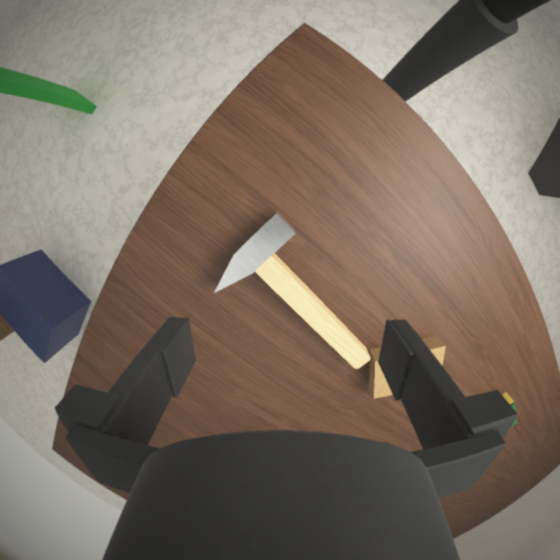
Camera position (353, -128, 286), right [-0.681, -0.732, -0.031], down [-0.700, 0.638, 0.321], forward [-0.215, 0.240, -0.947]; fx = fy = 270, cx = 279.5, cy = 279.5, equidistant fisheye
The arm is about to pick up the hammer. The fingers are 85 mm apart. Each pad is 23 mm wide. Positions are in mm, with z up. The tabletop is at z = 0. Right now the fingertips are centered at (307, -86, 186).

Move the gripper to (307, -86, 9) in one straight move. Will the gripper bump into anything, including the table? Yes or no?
Yes

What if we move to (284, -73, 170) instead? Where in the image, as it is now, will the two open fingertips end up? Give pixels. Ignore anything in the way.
(221, 365) and (376, 365)

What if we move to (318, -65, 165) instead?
(168, 326) and (325, 331)
